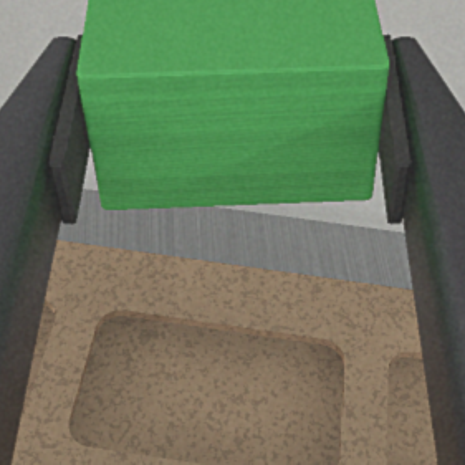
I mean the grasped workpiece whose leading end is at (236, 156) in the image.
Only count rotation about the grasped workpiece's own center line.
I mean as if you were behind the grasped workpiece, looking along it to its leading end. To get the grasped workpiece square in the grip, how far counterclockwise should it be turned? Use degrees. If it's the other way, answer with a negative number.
-3
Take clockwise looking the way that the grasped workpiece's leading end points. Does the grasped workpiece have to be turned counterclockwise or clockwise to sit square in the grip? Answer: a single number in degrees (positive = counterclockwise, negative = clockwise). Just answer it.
-3
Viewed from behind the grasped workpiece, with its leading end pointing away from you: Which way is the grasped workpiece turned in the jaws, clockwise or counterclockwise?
counterclockwise
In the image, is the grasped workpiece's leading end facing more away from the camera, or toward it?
away
